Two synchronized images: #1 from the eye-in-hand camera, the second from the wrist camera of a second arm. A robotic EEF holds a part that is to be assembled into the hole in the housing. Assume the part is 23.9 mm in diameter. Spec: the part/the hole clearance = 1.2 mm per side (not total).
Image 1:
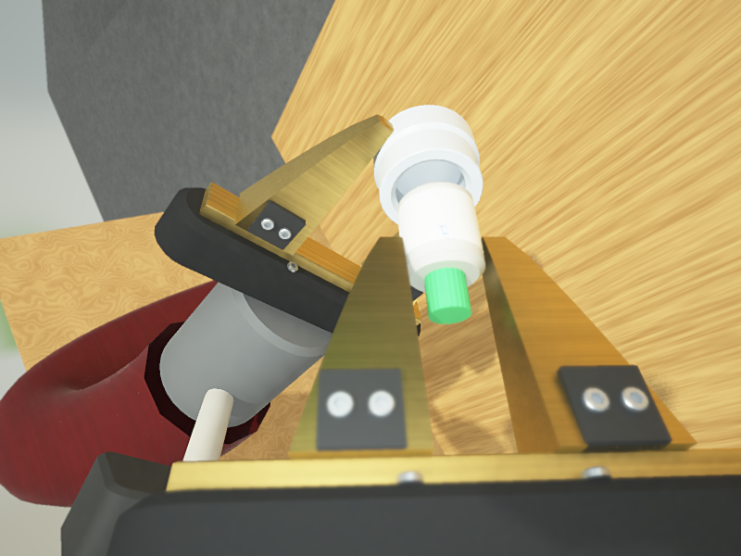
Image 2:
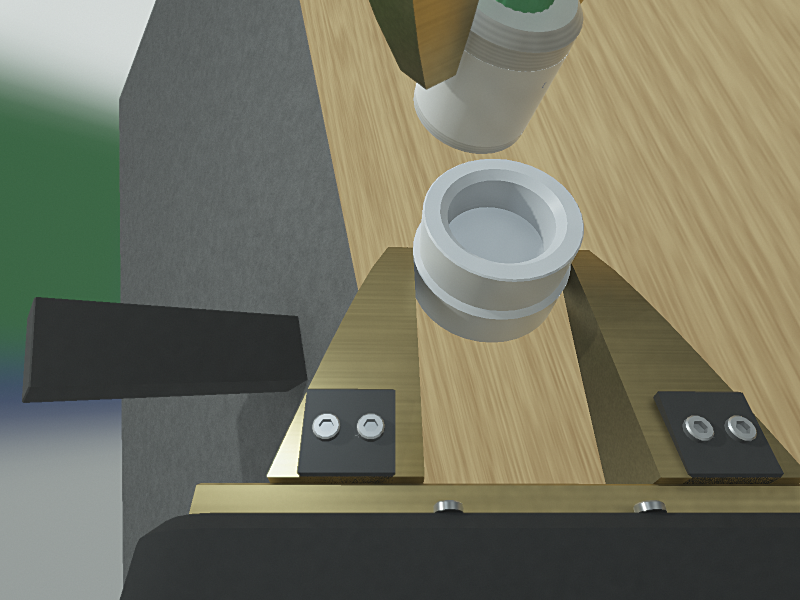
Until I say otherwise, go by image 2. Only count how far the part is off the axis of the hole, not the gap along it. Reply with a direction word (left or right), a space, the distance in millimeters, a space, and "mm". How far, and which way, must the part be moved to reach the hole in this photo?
right 13.0 mm
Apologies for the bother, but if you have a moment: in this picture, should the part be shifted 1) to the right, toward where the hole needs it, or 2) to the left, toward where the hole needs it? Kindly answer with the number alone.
1
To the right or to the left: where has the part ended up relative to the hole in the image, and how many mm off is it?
To the left, 13.0 mm
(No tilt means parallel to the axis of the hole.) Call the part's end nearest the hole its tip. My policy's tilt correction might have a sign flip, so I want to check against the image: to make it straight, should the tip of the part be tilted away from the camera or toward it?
The tip should be tilted toward the camera.
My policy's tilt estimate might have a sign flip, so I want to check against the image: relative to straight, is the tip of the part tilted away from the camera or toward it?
The tip is tilted away from the camera.
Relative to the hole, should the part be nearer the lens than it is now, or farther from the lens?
Nearer
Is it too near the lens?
No
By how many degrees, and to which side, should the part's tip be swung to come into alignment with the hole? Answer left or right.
10 degrees, right
